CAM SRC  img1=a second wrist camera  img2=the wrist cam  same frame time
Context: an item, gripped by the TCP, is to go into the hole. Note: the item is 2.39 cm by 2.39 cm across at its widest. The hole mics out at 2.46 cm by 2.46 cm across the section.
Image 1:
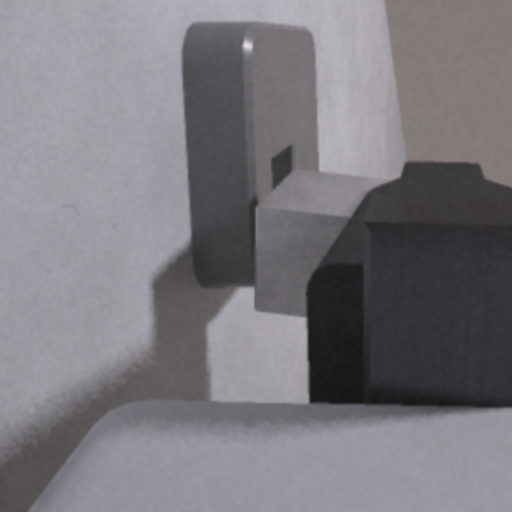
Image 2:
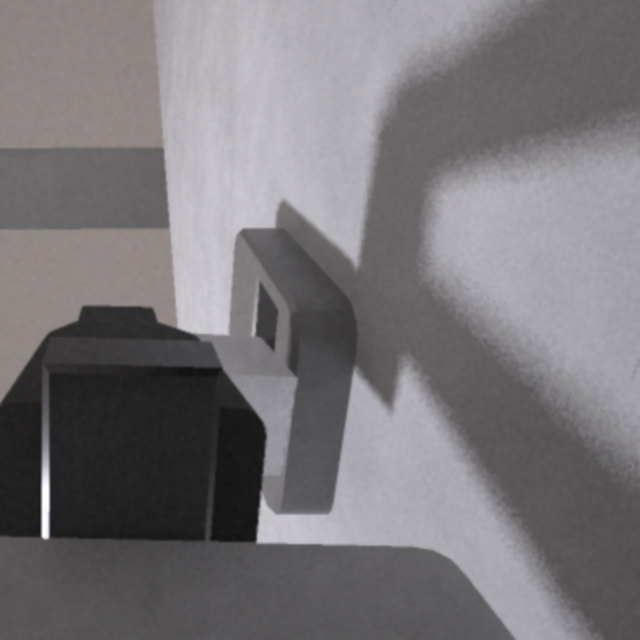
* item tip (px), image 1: [274, 235]
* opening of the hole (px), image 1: [285, 194]
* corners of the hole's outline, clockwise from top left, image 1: [272, 160], [294, 144], [296, 223], [275, 250]
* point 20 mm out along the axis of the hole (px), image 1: [355, 193]
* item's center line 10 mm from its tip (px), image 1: [317, 240]
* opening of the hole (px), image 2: [263, 331]
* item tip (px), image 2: [271, 401]
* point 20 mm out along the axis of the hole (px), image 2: [196, 331]
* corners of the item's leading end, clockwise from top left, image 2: [262, 340], [297, 379], [281, 471], [250, 420]
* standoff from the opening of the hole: 0.67 cm
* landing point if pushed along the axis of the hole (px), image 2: [299, 401]
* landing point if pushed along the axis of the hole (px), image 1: [245, 235]
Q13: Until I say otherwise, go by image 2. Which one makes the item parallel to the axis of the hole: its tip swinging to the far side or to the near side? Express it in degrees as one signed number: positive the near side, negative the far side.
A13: 7
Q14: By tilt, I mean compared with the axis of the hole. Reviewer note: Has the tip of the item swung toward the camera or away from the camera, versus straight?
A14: The tip has swung 7° away from the camera.
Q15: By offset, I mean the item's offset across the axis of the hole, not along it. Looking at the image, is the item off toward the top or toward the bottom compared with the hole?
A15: It's off toward the bottom of the image.
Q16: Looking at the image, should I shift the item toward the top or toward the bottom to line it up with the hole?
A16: Shift it toward the top of the image.
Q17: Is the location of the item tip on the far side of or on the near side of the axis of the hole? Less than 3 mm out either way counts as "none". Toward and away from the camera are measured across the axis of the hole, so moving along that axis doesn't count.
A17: near side
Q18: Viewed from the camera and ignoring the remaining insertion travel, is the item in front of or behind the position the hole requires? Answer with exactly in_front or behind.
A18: in_front
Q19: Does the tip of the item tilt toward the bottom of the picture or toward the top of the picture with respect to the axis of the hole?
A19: down
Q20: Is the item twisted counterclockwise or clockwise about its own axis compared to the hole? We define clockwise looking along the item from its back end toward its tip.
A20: counterclockwise
